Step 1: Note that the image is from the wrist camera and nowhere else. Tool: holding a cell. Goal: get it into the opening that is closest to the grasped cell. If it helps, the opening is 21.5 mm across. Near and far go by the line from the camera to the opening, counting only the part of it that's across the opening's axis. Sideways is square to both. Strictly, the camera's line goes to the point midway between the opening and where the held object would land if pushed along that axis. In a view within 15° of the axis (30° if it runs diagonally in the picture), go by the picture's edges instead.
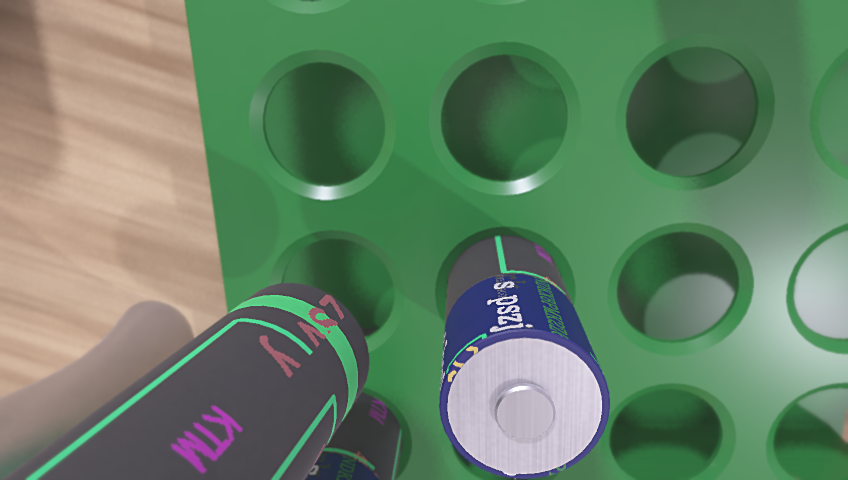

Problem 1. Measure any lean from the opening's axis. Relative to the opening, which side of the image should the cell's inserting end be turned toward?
Left

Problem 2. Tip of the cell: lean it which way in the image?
Left

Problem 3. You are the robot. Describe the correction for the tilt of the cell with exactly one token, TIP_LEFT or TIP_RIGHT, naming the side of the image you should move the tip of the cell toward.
TIP_LEFT

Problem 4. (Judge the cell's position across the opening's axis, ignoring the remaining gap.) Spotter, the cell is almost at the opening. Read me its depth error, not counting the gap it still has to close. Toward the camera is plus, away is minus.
+2.1 mm

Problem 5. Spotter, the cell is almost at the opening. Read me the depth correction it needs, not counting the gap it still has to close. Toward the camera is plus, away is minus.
-2.1 mm

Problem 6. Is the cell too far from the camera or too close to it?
Too close to the camera, by 2.1 mm.
